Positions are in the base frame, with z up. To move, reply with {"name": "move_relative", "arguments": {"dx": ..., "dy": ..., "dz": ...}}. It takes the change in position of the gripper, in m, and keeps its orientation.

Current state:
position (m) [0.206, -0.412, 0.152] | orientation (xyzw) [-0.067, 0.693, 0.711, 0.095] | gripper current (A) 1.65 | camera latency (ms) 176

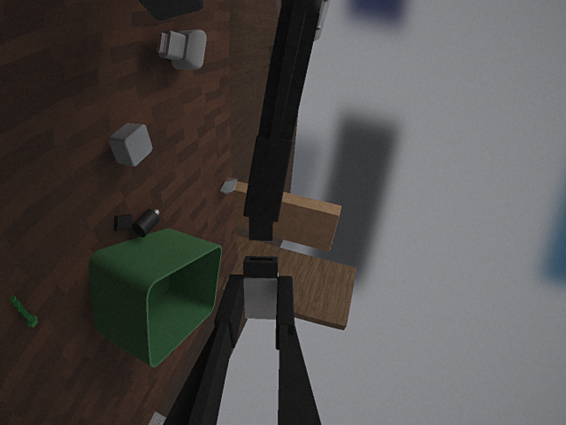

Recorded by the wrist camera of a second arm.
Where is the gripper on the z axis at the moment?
0.152 m
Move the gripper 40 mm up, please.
{"name": "move_relative", "arguments": {"dx": 0.000, "dy": 0.000, "dz": 0.040}}
